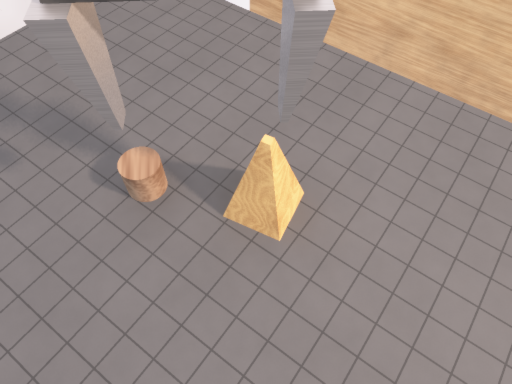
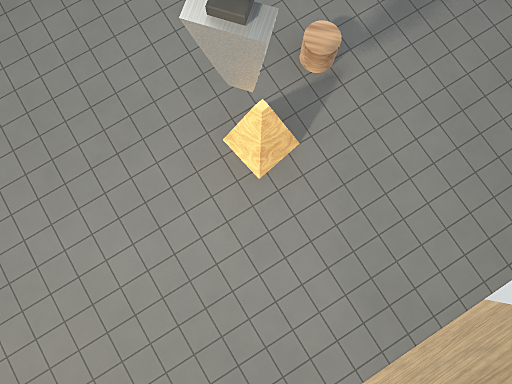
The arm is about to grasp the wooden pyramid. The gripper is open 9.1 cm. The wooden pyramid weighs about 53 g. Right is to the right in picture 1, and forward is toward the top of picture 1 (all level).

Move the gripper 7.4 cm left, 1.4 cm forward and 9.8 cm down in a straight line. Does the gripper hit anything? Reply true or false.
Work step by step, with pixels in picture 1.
Path of the gripper's tip: [202, 117] to [125, 190]
Height above the table: 11.9 cm to 2.1 cm
Nothing is in the way.
Answer: false
